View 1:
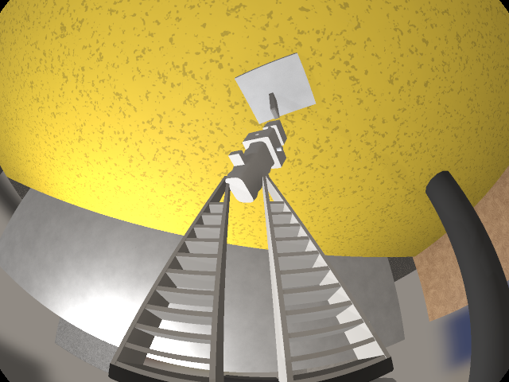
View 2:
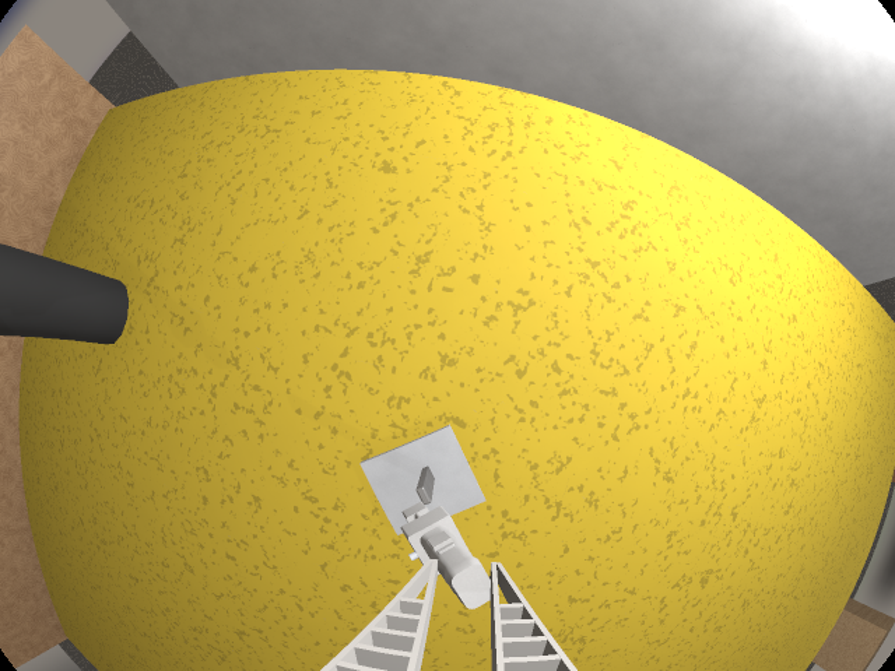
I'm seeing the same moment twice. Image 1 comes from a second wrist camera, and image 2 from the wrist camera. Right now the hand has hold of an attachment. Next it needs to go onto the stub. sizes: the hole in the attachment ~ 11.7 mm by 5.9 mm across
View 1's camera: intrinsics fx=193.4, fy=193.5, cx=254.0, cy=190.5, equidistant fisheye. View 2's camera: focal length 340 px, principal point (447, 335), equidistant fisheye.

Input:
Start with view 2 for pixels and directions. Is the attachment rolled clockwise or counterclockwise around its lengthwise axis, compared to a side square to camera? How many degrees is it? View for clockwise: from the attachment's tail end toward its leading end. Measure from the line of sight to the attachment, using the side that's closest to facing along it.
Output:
Clockwise, 7°

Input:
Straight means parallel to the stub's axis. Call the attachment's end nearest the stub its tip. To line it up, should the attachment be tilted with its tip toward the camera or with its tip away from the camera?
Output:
Tilt it 6° with its tip toward the camera.

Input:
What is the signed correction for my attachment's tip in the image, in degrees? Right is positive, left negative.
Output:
20°

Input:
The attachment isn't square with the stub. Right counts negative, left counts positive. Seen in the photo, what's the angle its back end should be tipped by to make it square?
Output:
20°

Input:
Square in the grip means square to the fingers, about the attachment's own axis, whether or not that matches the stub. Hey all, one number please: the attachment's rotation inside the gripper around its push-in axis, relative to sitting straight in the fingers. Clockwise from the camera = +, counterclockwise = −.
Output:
-28°
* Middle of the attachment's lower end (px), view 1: (277, 130)
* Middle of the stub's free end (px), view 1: (275, 113)
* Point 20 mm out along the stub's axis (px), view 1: (276, 123)
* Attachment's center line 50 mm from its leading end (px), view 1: (250, 172)
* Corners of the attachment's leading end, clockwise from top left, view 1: (266, 122), (279, 119), (287, 138), (274, 140)
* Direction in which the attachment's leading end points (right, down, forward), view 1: [0.38, -0.70, 0.61]
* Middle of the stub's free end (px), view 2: (423, 496)
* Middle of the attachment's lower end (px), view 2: (418, 519)
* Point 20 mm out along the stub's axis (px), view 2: (420, 510)
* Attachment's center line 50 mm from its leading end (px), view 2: (457, 567)
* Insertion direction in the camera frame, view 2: [0.01, 0.11, 0.99]
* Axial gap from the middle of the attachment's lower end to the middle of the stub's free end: 32 mm
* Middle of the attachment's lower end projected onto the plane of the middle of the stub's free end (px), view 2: (423, 497)
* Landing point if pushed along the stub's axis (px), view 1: (275, 113)
